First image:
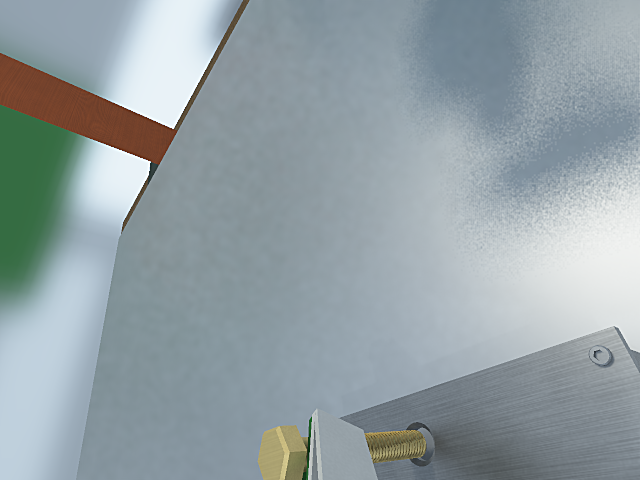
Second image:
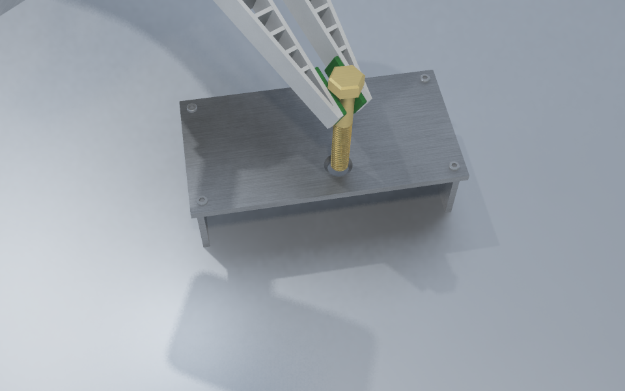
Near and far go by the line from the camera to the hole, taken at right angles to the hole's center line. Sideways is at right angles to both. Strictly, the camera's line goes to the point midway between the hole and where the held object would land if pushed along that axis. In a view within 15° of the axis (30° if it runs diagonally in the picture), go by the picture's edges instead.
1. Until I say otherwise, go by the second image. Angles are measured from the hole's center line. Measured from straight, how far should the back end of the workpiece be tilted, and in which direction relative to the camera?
2.3°, toward the camera
